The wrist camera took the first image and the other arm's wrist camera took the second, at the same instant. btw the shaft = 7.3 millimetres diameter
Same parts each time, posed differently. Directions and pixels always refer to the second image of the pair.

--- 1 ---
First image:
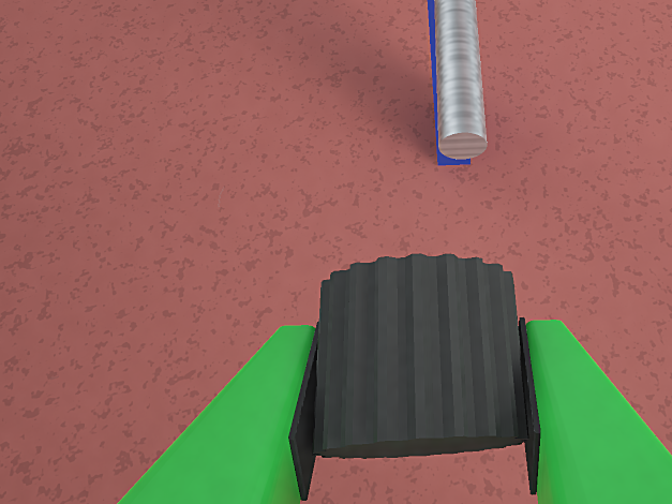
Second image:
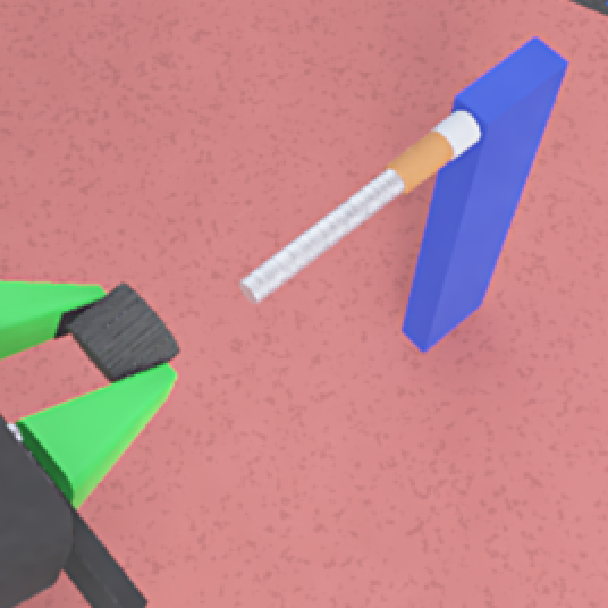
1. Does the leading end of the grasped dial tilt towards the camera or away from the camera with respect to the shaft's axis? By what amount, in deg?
3.6 degrees towards
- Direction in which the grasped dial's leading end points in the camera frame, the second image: [0.74, -0.64, 0.22]

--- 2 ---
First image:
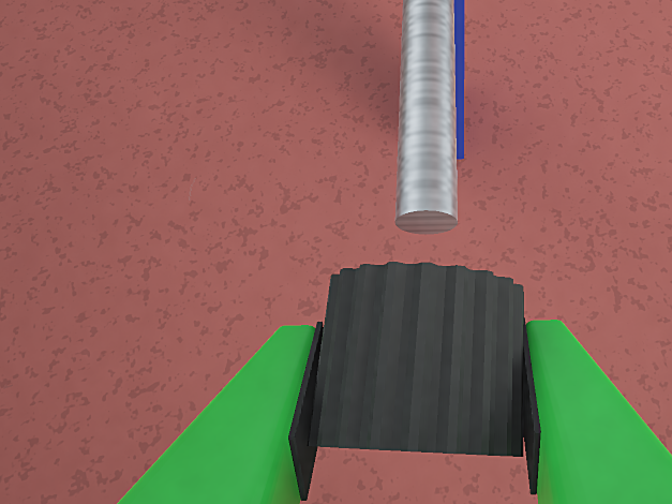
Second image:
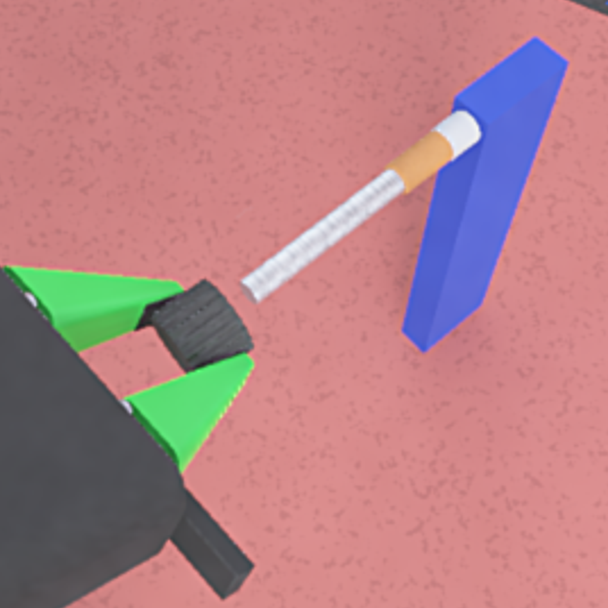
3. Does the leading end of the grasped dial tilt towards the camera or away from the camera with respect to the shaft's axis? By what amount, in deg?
5.3 degrees towards
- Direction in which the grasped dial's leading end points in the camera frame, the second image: [0.79, -0.58, 0.20]
